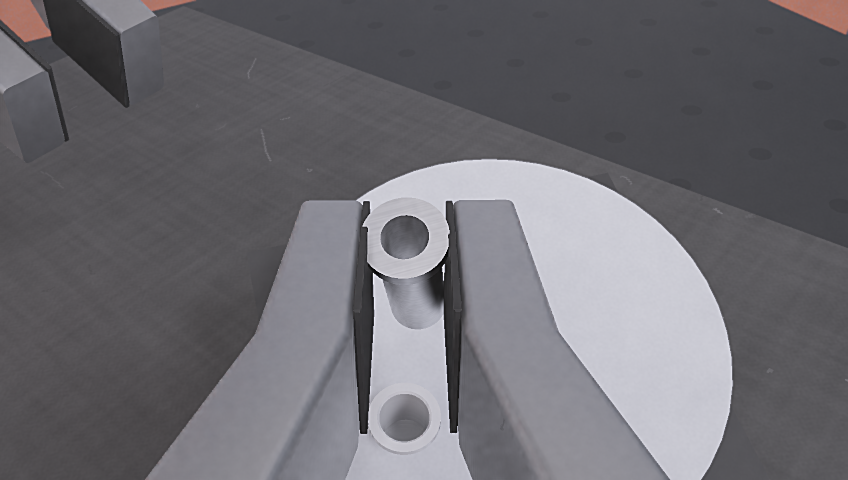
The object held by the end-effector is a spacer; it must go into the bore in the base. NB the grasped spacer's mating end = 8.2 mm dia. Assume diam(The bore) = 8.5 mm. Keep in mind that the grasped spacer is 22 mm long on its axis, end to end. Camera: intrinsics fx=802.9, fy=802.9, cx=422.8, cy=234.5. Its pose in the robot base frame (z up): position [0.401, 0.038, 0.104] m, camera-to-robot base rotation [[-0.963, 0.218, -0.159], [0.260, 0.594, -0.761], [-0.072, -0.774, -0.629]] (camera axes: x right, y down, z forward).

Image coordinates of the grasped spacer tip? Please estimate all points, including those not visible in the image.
(418, 302)
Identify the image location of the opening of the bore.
(404, 416)
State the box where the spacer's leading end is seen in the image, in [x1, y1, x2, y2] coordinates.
[390, 277, 446, 329]
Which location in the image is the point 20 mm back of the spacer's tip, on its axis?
(406, 243)
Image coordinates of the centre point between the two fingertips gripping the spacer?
(408, 259)
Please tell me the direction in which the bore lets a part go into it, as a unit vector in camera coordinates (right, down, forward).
[-0.01, 0.57, 0.82]
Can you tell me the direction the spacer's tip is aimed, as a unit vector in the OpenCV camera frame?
[0.07, 0.44, 0.89]
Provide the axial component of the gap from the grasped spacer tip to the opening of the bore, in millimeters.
26.1 mm
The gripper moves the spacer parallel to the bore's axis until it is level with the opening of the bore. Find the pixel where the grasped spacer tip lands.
(418, 378)
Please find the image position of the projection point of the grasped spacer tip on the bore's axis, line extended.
(401, 344)
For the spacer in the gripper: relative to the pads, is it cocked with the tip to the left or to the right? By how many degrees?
right, 5 deg
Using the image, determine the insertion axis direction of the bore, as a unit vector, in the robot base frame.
[0.00, -0.29, -0.96]
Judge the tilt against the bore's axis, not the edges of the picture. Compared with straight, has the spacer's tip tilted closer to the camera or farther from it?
Farther from the camera.
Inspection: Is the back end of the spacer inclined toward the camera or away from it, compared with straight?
The back end is inclined 8° toward the camera.
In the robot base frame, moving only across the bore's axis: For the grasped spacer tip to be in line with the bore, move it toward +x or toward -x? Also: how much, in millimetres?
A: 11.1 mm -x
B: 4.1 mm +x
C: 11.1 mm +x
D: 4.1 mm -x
B
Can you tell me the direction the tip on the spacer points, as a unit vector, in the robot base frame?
[-0.11, -0.40, -0.91]
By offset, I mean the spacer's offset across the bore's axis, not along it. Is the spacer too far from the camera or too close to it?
Too far from the camera, by 6.8 mm.
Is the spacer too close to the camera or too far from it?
Too far
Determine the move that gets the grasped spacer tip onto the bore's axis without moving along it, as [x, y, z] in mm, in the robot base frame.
[4.1, 5.7, -1.7]
